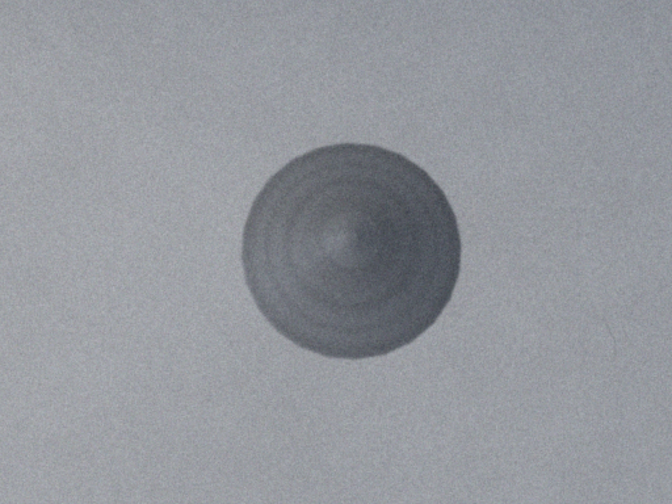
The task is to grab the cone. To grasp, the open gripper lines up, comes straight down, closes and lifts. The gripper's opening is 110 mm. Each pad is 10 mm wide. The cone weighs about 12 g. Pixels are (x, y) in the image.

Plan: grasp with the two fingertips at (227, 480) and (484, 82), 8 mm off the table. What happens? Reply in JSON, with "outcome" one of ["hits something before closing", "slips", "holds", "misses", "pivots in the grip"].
{"outcome": "slips"}
